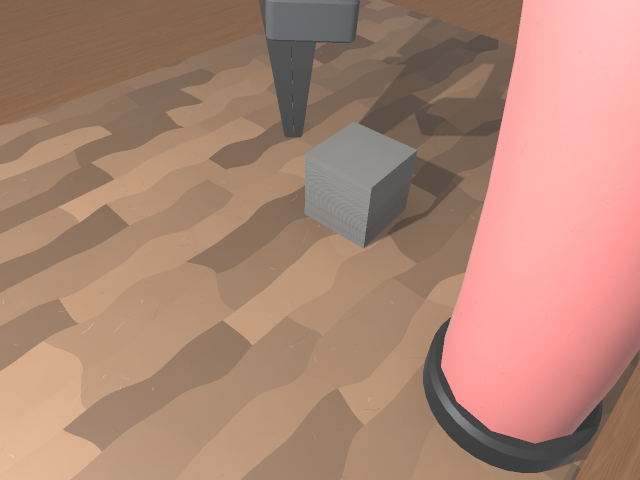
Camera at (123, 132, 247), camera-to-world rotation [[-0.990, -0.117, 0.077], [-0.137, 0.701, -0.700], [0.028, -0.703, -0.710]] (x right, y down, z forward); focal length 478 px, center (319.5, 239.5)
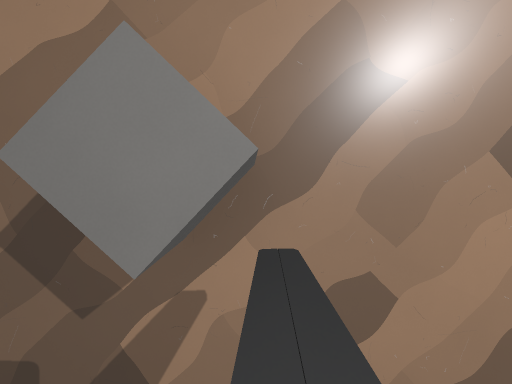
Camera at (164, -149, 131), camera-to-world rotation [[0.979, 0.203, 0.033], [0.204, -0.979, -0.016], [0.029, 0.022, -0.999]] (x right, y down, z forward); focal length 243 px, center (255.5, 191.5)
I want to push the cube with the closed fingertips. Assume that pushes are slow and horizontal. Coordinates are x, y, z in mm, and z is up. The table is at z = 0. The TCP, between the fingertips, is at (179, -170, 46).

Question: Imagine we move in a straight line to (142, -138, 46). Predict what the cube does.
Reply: It slides, and turns counterclockwise by about 20° (seen from above).

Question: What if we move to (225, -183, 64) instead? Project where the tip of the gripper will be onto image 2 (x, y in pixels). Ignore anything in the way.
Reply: (430, 344)

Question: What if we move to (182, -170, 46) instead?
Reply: (284, 254)

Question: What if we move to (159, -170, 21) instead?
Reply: (228, 229)
